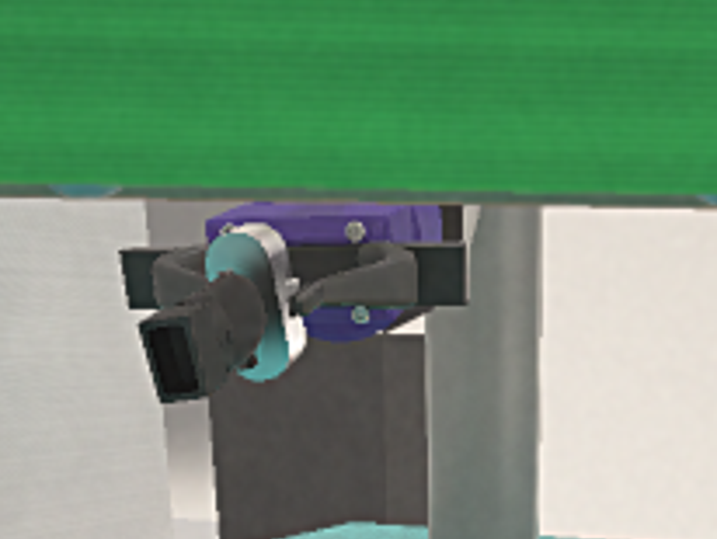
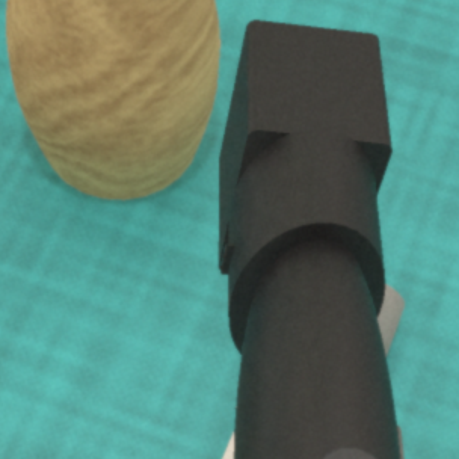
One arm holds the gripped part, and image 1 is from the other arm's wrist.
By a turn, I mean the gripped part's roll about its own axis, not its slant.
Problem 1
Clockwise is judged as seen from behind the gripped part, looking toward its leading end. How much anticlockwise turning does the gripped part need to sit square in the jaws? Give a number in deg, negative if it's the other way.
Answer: +7
